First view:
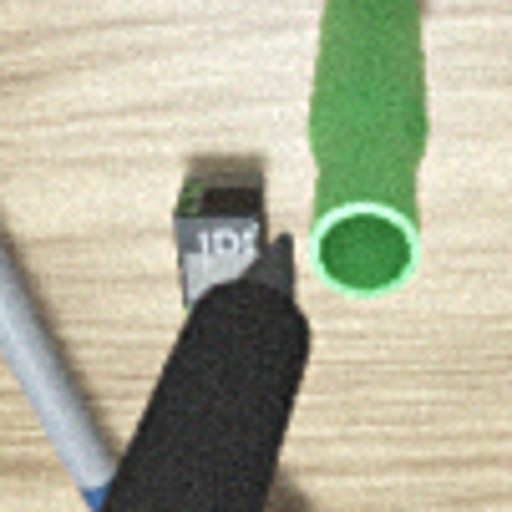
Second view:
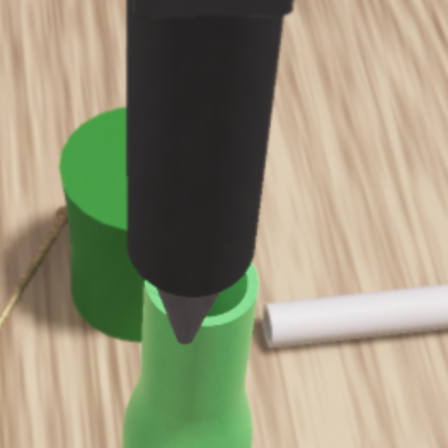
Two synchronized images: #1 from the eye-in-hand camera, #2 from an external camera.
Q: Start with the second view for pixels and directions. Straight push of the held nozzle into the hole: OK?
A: Not yet. Swing the held nozzle's rear end 7 deg farther from the camera, pivoting on its tip. Move the held nozzle 1.6 mm right and 11.0 mm farther from the camera. Then slide it straight in.
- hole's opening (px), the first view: (364,252)
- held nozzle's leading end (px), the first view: (285,238)
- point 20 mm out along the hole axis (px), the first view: (361,338)
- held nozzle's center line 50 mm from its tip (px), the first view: (193,481)
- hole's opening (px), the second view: (201,279)
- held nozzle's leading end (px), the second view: (184,336)
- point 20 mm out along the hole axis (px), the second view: (210,182)
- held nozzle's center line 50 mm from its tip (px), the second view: (199,103)
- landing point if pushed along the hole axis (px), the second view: (184,344)
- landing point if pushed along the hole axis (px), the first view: (286,232)
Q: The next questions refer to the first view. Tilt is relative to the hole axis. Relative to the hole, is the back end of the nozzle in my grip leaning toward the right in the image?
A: No
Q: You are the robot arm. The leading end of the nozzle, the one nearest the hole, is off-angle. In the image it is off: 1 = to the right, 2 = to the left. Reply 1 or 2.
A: 1
